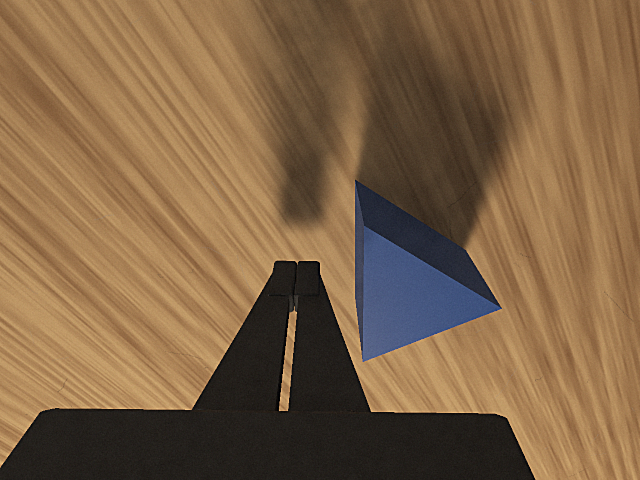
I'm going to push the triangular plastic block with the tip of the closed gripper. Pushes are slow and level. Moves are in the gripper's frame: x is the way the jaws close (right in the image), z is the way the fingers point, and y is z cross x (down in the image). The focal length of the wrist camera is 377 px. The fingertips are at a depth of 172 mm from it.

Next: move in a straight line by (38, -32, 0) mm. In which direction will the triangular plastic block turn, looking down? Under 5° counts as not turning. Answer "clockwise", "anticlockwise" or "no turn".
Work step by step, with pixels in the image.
The push goes from (297, 269) to (388, 207).
In the image, it goes mostly right.
The center of mass is at (399, 271). Projected to the push's height, it's at (396, 260).
The push's line passes above the center of mass.
Pushing right, above the center of mass, turns it clockwise.
Answer: clockwise
